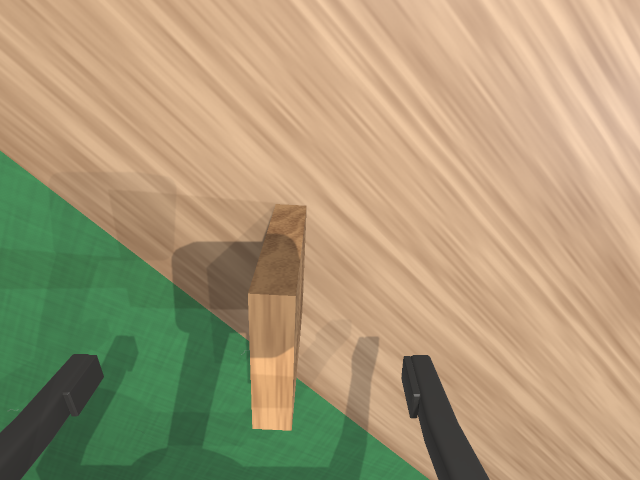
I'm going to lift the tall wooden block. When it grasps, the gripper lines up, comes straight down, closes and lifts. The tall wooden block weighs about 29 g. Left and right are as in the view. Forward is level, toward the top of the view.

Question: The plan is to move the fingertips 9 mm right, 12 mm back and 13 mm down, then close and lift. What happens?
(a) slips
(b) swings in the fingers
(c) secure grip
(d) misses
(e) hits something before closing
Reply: c

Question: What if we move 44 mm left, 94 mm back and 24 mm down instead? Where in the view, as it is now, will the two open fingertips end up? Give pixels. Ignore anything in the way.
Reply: (84, 468) and (289, 470)
